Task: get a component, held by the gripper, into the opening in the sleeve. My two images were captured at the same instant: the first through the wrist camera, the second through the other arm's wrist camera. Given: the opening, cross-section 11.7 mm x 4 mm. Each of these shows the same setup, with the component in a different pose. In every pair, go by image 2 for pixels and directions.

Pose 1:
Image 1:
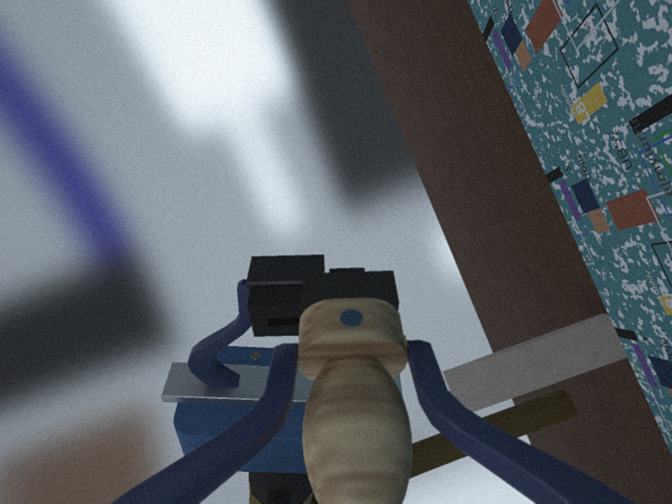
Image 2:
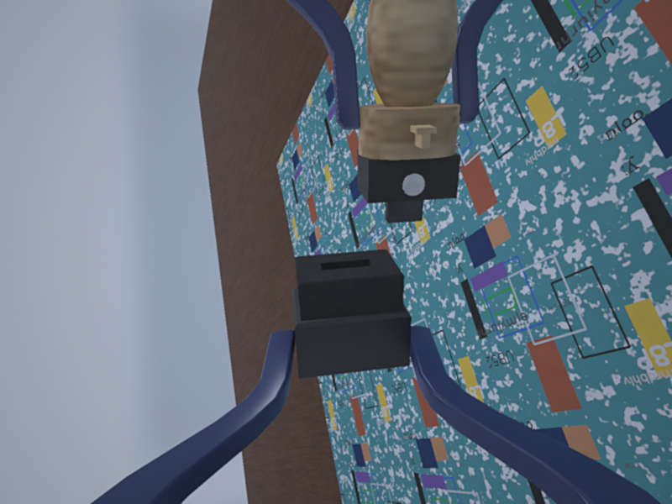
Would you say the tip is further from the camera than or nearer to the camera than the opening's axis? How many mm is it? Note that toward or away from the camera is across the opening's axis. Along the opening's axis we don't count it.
Further, 27.6 mm
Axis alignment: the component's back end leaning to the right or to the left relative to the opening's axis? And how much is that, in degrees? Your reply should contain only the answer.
Right, 1 deg
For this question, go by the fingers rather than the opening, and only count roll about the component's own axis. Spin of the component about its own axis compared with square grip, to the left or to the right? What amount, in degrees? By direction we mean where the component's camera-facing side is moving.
0 deg
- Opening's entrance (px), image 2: (346, 264)
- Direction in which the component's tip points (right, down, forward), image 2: [0.02, 0.92, 0.40]

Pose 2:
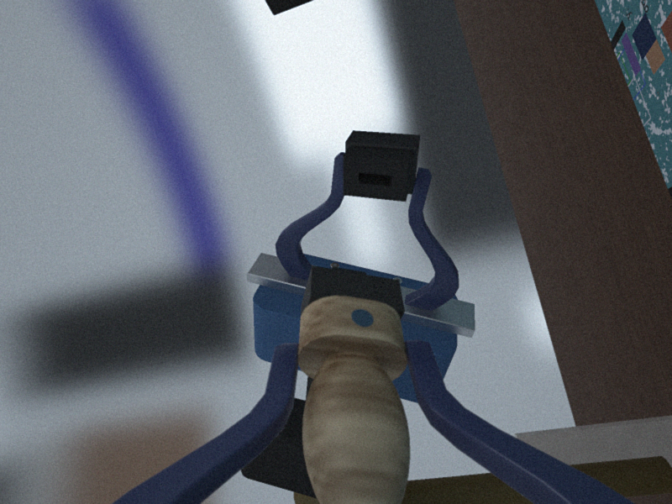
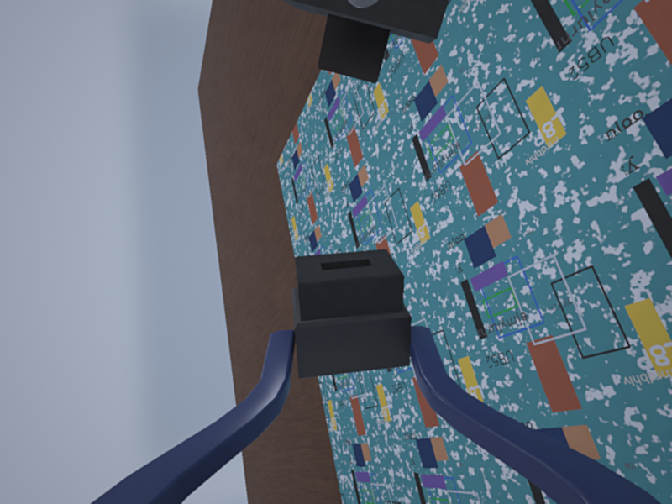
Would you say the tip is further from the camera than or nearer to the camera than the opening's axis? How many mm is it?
Nearer, 11.7 mm
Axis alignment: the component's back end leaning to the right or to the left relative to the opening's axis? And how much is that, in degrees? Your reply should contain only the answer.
Right, 15 deg
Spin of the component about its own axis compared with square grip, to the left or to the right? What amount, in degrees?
Left, 15 deg
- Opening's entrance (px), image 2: (346, 264)
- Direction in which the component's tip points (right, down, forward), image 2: [-0.23, 0.87, 0.43]

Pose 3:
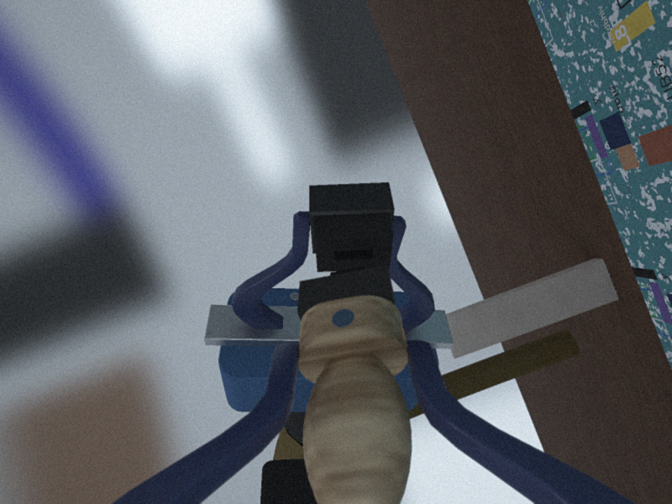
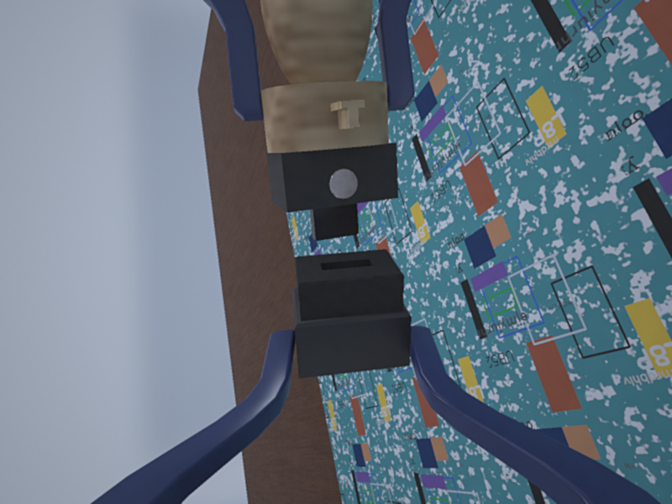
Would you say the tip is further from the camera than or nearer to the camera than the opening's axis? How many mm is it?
Nearer, 0.2 mm
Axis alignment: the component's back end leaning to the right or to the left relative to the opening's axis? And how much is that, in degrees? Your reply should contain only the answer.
Left, 2 deg
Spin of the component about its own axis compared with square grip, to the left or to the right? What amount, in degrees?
Right, 12 deg
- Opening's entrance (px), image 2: (346, 264)
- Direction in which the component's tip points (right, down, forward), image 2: [0.07, 0.96, 0.27]
